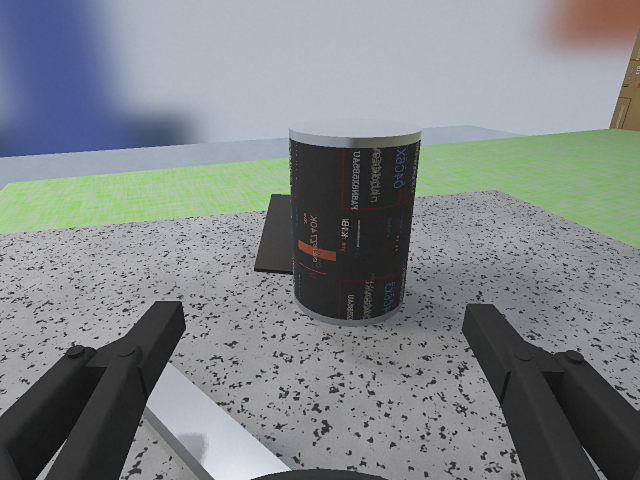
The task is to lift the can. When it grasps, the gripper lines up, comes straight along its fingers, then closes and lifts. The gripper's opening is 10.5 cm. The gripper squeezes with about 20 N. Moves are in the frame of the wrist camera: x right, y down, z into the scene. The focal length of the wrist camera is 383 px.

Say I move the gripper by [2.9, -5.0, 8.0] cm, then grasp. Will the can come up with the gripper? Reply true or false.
true

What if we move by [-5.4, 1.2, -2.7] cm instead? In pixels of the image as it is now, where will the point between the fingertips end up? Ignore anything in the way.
[145, 375]

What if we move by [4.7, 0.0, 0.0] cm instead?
[448, 316]

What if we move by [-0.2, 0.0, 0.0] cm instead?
[318, 316]

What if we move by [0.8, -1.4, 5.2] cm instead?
[337, 269]
